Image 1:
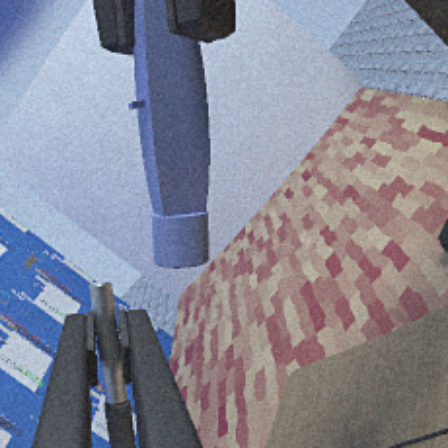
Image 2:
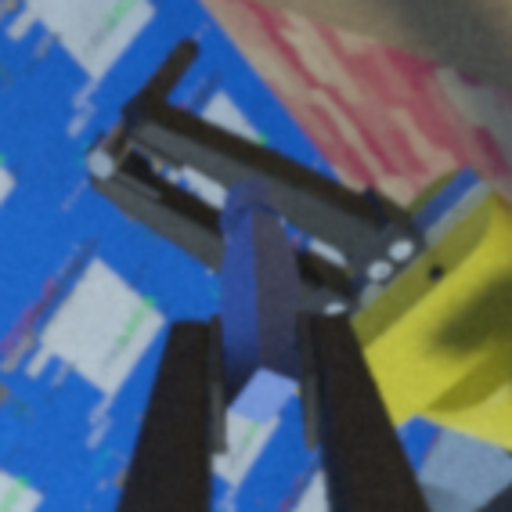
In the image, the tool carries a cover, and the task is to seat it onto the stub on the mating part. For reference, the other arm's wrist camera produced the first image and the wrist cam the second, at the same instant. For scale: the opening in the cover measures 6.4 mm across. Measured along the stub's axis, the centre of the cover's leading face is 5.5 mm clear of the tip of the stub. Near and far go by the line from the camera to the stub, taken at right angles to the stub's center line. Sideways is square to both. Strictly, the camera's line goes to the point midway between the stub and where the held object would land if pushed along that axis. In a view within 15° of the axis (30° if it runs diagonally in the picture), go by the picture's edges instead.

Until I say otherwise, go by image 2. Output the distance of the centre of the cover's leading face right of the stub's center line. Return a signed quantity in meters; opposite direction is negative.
+0.0309
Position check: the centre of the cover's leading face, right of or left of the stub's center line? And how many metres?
0.0309 m right
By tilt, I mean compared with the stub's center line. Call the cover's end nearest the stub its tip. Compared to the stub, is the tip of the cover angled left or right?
Left.
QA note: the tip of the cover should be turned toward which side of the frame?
Right
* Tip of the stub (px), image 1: (99, 282)
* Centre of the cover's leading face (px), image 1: (181, 261)
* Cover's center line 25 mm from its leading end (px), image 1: (174, 140)
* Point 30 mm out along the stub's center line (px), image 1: (84, 171)
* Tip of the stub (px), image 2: (100, 165)
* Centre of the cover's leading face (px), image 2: (252, 204)
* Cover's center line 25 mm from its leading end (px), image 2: (256, 275)
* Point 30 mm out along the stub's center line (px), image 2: (51, 230)
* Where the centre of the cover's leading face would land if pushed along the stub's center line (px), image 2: (256, 192)
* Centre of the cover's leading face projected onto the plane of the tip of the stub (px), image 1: (185, 287)
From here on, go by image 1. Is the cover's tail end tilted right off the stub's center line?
Yes
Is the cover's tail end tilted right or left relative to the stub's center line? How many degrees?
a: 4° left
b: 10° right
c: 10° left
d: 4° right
d
